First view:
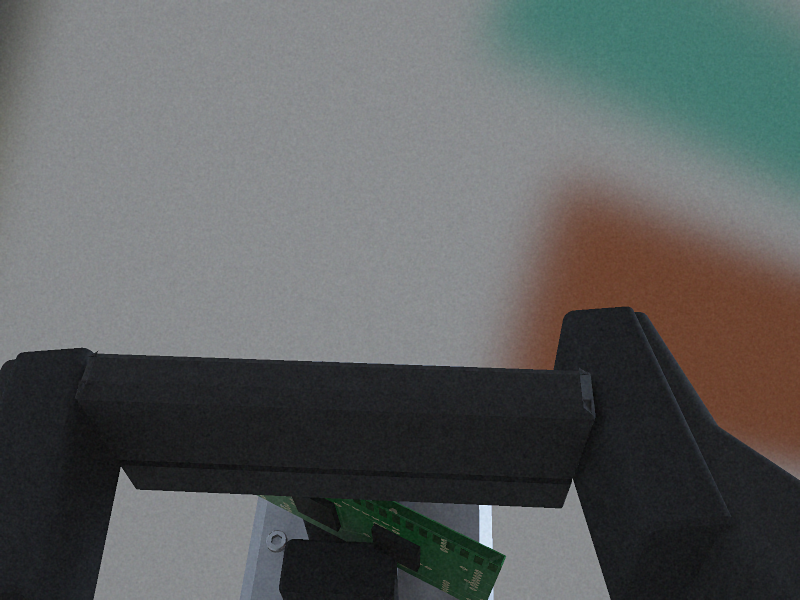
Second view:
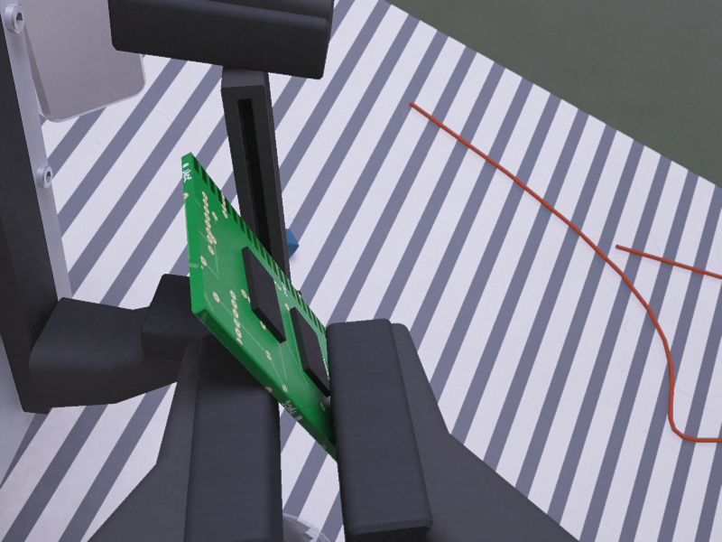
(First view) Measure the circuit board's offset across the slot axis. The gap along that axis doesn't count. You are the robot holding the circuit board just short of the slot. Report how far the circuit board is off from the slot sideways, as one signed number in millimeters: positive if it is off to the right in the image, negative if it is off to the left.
-2 mm

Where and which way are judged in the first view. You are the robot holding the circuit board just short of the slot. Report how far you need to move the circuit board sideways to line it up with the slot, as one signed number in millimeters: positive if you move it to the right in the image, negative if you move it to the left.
+2 mm

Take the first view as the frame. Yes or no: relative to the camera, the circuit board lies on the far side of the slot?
Yes

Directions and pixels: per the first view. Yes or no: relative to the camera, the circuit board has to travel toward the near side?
Yes

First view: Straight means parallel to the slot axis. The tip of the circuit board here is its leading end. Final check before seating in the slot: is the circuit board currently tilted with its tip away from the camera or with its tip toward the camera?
It is tilted with its tip 7° toward the camera.
